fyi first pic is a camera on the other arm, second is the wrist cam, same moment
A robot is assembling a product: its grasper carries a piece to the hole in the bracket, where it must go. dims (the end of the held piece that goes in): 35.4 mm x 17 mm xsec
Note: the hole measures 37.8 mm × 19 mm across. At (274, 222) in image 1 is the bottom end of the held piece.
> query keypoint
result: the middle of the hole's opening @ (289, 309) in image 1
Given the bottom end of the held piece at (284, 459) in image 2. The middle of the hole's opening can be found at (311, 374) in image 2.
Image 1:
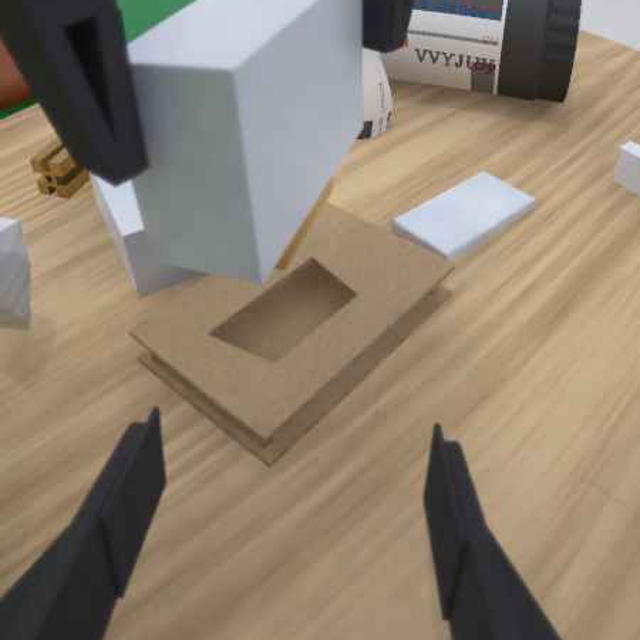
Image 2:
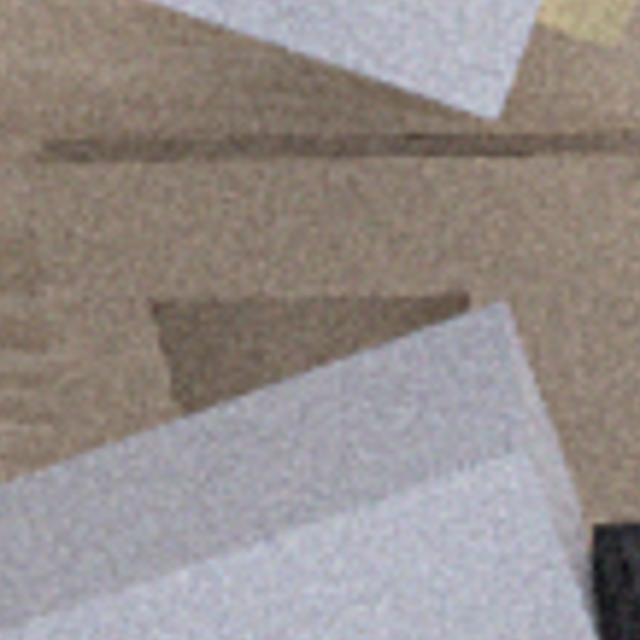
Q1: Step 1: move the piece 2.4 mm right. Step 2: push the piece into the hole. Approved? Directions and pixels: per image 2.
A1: No. Roll the piece 21 degrees clockwise, as seen from its back end. Then make that move, and guide it straight in.
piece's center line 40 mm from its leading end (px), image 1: (255, 47)
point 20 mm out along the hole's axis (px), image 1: (284, 245)
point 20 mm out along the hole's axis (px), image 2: (308, 434)
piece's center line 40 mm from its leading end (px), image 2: (255, 629)
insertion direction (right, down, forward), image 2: [0.00, -0.46, 0.89]
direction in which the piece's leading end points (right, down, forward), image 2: [0.04, -0.46, 0.89]
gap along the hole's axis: 27.8 mm
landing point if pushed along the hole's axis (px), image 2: (291, 373)
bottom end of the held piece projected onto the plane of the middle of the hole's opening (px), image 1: (282, 314)
